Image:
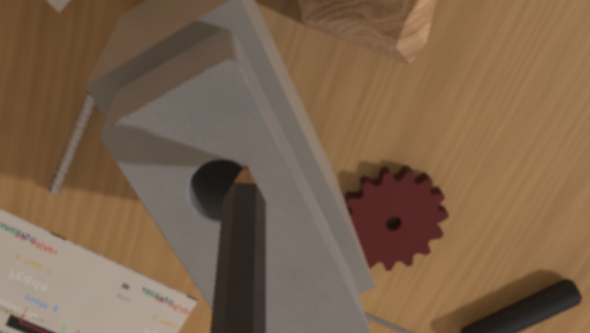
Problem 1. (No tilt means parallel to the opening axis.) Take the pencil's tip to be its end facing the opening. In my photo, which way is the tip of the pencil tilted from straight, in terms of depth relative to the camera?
Toward the camera
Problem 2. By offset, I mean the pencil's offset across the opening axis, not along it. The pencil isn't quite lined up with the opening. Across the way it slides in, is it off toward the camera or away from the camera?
toward
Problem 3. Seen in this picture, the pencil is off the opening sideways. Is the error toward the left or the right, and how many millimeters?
Toward the right, 6.8 mm
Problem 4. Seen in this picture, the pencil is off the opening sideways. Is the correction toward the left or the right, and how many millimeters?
Toward the left, 6.8 mm
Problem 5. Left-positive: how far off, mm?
-6.8 mm
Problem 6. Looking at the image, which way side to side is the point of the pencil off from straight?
Right
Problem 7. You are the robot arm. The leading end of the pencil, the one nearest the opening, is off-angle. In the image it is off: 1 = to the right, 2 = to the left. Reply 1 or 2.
1
